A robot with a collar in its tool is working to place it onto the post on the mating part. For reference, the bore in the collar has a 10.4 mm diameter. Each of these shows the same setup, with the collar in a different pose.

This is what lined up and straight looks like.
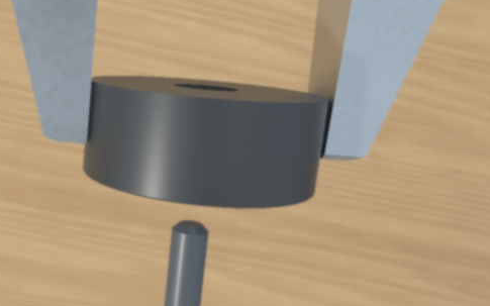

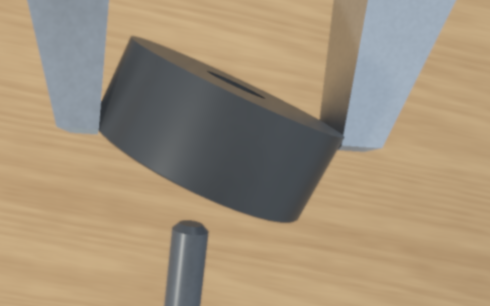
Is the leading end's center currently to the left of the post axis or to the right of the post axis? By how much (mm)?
Left, 0.4 mm
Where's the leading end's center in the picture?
(194, 165)
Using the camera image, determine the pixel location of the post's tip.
(191, 223)
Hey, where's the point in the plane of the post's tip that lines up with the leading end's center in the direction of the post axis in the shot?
(188, 219)
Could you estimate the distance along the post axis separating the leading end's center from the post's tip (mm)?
9.4 mm

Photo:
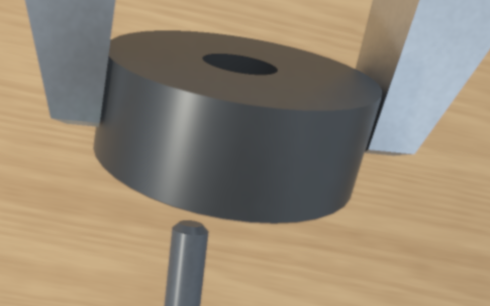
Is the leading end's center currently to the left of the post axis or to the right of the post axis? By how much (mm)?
Right, 3.3 mm
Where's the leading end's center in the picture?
(219, 162)
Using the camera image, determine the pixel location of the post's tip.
(191, 223)
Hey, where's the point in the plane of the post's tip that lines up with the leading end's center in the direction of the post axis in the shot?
(209, 244)
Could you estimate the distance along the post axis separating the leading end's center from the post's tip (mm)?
12.7 mm

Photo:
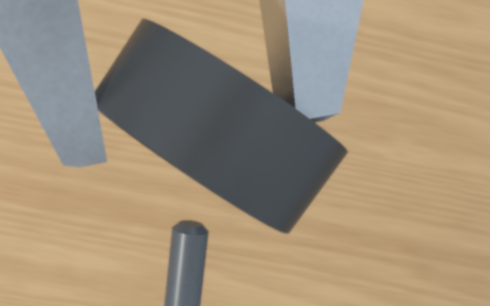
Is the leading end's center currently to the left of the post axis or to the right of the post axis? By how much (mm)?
Left, 1.6 mm
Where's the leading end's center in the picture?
(187, 165)
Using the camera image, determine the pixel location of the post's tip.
(191, 223)
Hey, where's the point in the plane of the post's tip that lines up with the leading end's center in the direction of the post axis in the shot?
(180, 228)
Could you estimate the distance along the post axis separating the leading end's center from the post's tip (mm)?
10.5 mm

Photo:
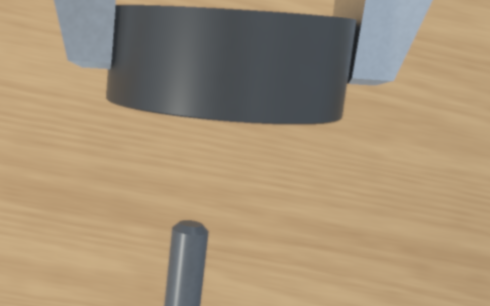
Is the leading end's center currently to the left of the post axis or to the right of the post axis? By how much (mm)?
Right, 2.7 mm
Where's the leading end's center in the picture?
(220, 107)
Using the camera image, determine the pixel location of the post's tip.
(191, 223)
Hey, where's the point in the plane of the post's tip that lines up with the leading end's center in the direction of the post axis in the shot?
(207, 223)
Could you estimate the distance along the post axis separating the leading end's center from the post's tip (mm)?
19.6 mm

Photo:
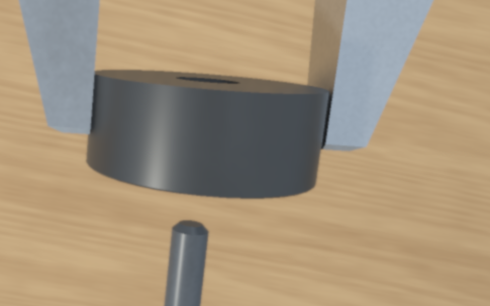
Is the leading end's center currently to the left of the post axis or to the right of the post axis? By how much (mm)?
Right, 0.2 mm
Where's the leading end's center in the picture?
(198, 170)
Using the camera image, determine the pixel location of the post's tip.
(191, 223)
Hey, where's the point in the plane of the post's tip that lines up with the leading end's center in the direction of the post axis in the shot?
(192, 221)
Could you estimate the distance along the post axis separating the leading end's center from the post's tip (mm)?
8.8 mm
